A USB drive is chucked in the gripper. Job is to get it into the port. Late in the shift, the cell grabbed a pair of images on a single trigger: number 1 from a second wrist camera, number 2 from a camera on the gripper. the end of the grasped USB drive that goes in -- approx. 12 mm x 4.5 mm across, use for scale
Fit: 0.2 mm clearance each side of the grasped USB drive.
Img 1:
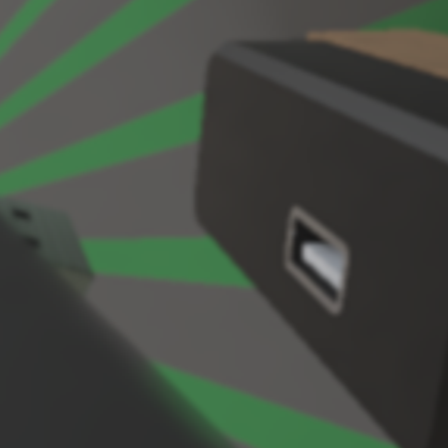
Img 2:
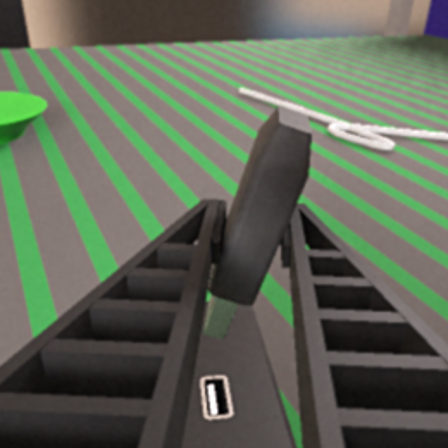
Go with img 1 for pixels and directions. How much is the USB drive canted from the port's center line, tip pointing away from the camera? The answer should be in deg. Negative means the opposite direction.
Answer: +13
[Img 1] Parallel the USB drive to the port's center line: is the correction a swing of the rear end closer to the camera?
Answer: no
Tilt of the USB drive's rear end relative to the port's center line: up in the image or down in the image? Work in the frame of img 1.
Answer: up
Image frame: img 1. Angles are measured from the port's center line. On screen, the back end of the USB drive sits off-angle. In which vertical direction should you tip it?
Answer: Down
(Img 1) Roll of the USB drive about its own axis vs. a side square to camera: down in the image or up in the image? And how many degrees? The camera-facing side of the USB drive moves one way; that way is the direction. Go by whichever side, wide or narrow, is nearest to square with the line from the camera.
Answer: 27° down
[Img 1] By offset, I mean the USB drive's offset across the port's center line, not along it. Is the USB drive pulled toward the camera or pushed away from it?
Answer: pulled
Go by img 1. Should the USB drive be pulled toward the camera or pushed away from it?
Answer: pushed
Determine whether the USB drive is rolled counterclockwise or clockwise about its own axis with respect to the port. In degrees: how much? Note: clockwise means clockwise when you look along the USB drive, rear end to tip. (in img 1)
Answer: 11° clockwise
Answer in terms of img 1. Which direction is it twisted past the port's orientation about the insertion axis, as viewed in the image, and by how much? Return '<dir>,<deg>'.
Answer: clockwise,11
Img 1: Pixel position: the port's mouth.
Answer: (314, 257)
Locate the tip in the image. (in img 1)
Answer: (73, 261)
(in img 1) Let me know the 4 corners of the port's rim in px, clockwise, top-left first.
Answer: (294, 214), (344, 254), (337, 306), (288, 260)
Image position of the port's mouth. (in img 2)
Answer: (216, 396)
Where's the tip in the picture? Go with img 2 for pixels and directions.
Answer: (216, 319)
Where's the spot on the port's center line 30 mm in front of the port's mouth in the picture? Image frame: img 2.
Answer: (215, 287)
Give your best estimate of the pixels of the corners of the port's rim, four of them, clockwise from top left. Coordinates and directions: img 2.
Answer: (203, 379), (223, 377), (229, 414), (208, 416)
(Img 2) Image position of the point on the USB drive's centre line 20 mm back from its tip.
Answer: (245, 243)
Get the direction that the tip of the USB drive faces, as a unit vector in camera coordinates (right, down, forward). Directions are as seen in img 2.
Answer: [-0.32, 0.82, 0.47]
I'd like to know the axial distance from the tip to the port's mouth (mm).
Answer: 23
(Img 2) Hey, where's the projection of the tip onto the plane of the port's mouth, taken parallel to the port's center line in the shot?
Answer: (216, 400)
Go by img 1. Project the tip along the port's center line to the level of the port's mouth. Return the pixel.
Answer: (320, 263)
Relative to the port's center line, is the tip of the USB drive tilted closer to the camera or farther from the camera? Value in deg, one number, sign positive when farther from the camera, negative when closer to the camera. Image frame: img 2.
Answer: +6
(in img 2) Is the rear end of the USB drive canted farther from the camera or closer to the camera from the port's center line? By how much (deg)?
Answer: 6° closer
